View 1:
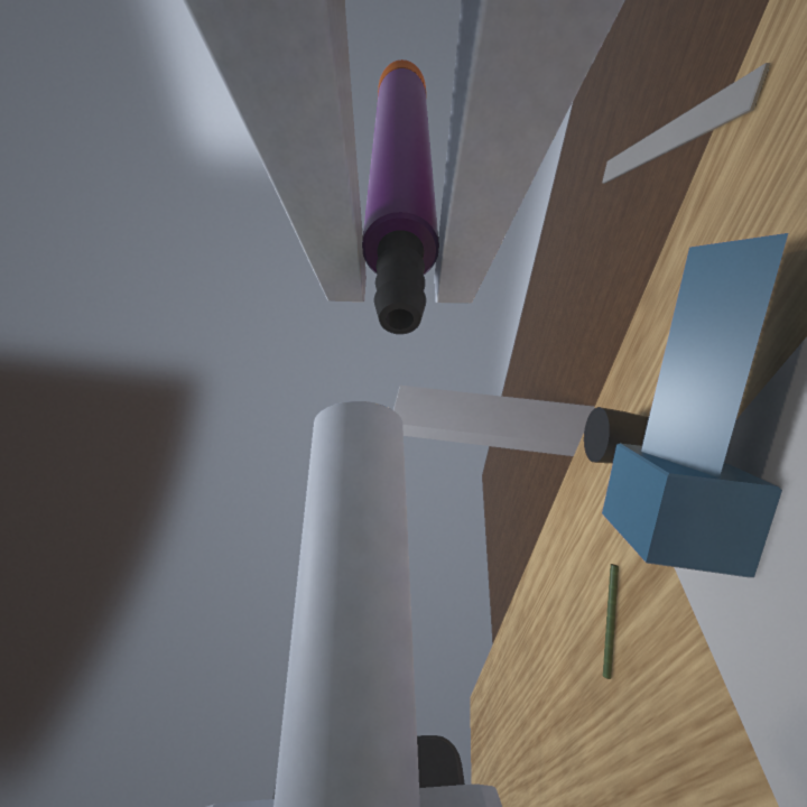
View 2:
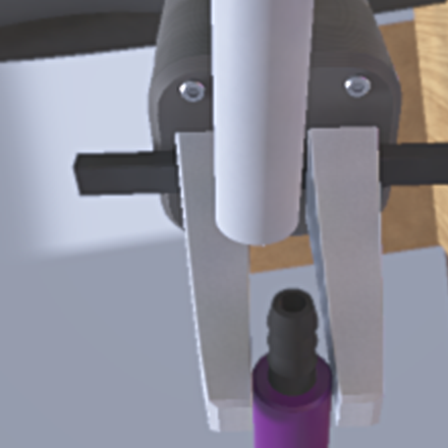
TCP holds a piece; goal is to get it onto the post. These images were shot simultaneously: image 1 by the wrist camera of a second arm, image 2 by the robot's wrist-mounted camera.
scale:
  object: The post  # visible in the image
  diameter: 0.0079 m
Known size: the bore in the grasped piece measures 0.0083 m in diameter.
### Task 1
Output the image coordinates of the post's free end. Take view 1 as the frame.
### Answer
(400, 319)
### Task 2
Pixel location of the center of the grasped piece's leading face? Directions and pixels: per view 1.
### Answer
(359, 423)
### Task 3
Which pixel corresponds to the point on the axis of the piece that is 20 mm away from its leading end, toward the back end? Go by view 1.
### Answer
(353, 612)
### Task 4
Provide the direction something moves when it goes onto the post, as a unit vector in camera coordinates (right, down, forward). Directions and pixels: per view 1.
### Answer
[0.00, -0.83, 0.56]
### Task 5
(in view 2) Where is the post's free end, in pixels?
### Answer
(292, 302)
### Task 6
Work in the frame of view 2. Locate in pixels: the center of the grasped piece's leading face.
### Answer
(257, 219)
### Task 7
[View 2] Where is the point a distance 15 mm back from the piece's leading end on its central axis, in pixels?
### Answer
(259, 120)
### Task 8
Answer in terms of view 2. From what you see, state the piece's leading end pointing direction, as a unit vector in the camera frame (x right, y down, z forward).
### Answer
[-0.03, 0.82, 0.57]
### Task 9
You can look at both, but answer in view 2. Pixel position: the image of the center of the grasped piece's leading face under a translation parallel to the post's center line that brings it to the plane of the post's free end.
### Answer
(259, 310)
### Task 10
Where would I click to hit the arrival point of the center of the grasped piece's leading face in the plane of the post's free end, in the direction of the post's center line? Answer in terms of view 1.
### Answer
(366, 325)
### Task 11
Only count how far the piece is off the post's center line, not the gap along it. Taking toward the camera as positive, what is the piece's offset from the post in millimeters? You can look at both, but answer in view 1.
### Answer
-1.6 mm
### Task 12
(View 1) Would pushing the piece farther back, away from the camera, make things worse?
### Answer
Yes
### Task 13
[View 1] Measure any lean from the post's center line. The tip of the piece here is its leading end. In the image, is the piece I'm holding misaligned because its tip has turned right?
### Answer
No
